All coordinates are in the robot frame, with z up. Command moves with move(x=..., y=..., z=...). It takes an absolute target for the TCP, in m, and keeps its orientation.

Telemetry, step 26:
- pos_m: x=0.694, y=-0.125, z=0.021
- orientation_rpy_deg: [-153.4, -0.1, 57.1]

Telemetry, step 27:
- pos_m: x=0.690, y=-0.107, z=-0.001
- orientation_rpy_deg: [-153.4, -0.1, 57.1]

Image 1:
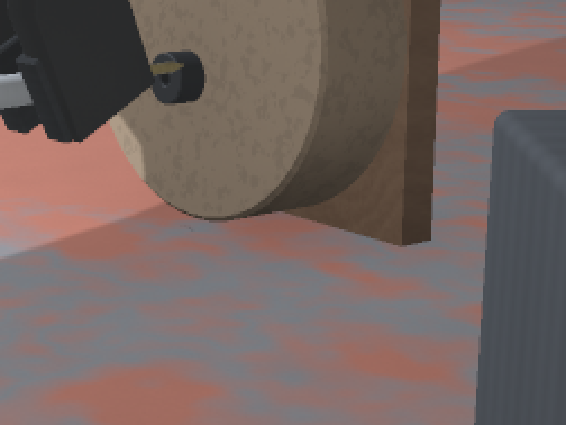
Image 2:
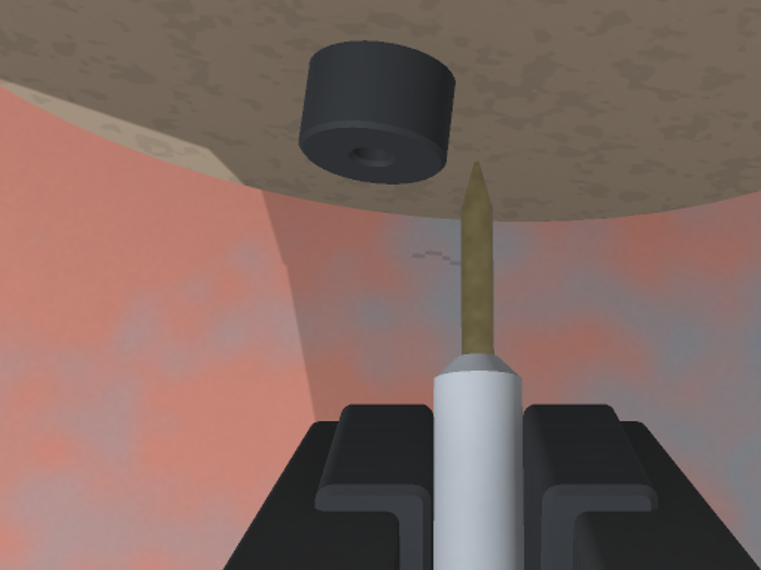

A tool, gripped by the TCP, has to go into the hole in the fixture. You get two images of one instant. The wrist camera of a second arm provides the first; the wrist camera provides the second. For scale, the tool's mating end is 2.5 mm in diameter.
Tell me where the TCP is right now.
x=0.690, y=-0.107, z=-0.001
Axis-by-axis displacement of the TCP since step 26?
x=-0.004, y=0.018, z=-0.022
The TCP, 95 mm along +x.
move(x=0.785, y=-0.107, z=-0.001)
